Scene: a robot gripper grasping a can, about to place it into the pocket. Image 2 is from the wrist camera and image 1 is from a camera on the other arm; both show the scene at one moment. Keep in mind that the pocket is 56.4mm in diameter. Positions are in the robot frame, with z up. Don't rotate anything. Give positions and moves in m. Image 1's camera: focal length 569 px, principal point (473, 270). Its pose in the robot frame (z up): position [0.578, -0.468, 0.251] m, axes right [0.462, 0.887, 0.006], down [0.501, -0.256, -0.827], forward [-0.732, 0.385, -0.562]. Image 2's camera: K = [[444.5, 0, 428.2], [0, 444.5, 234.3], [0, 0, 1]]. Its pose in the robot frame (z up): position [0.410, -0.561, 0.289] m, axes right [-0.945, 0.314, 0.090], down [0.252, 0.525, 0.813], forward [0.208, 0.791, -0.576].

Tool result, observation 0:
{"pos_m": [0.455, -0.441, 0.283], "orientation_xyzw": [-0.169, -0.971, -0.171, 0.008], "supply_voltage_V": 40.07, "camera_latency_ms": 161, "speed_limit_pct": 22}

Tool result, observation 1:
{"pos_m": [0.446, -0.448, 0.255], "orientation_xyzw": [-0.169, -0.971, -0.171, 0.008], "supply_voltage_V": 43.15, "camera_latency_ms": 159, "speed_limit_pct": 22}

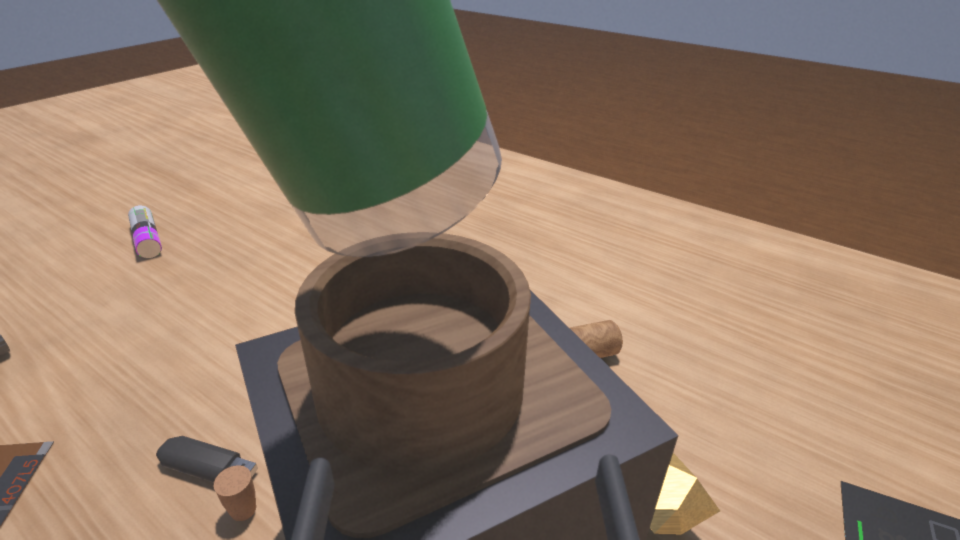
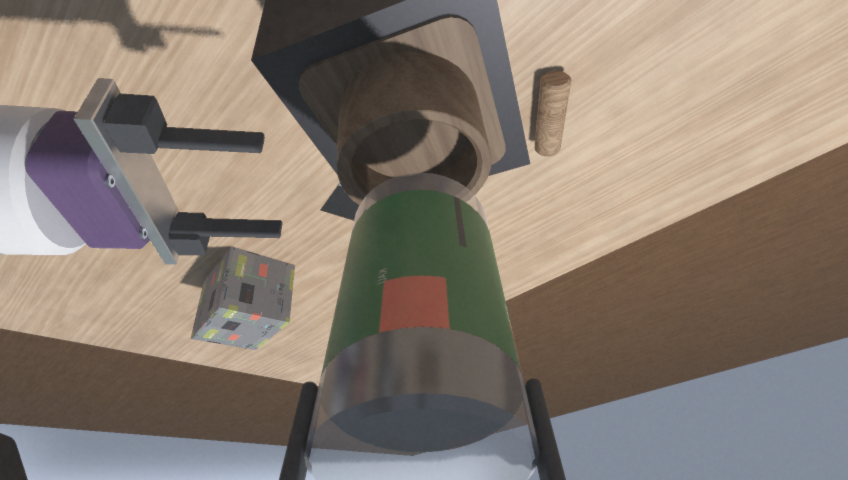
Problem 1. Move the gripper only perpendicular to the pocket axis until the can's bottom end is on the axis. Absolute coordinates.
[0.446, -0.448, 0.255]
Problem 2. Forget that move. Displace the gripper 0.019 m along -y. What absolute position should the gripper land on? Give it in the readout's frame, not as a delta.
[0.446, -0.467, 0.255]
